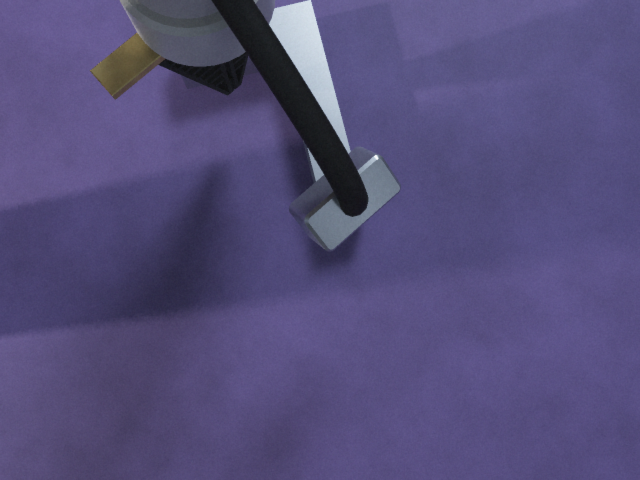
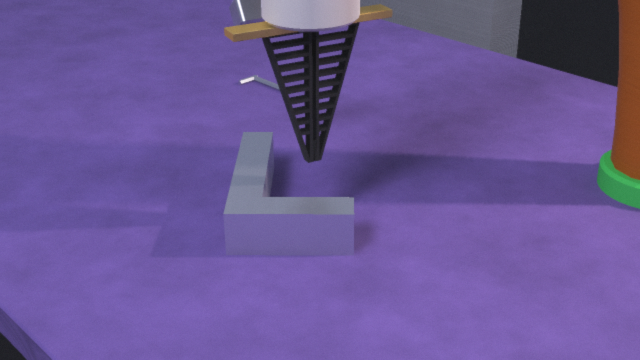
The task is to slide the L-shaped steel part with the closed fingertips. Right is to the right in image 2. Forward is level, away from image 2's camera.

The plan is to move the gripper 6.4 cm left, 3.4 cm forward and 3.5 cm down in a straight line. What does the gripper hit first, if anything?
The L-shaped steel part
